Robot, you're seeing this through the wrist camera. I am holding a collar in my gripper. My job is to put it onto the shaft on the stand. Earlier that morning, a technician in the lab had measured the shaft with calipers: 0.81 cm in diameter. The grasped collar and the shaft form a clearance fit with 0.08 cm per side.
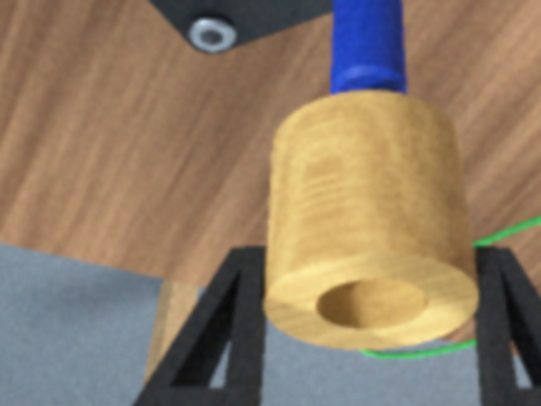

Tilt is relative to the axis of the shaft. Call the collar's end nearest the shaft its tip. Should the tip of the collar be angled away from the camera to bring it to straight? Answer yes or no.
yes

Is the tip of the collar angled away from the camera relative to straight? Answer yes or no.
no
